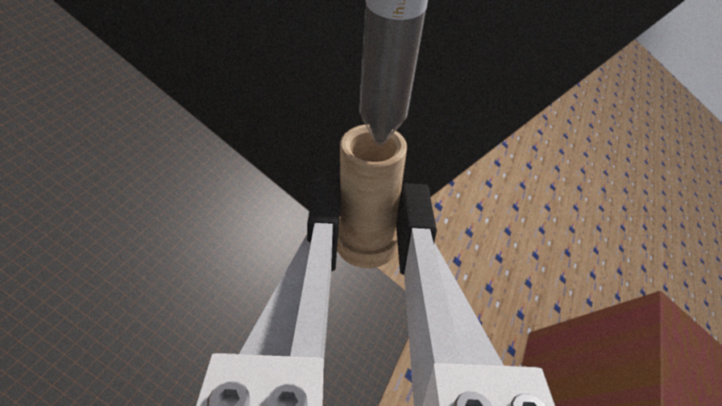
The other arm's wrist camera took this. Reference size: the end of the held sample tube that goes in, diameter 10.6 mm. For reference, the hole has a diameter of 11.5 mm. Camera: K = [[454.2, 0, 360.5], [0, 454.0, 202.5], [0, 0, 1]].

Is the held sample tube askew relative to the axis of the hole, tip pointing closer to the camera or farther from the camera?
farther
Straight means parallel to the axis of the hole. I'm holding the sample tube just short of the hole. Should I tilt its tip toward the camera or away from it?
Toward the camera.
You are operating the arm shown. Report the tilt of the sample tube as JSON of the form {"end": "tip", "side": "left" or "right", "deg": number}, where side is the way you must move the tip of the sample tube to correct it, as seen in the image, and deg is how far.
{"end": "tip", "side": "right", "deg": 1.7}
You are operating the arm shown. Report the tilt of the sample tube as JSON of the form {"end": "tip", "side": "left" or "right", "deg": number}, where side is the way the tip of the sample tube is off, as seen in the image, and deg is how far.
{"end": "tip", "side": "left", "deg": 1.7}
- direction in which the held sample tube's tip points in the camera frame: [-0.05, 0.61, 0.79]
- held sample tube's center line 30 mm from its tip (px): [393, 25]
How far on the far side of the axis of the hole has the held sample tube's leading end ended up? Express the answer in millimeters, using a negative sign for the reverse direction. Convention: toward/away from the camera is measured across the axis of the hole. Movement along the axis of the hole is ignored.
-1.9
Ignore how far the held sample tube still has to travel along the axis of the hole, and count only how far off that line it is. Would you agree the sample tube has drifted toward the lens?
Yes
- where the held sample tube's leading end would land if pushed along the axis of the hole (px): [379, 149]
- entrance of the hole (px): [373, 143]
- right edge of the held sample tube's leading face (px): [385, 142]
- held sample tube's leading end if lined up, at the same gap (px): [373, 136]
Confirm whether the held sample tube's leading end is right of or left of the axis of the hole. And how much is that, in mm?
right, 1.4 mm
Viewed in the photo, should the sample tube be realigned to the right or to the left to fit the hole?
Left
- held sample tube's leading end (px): [379, 141]
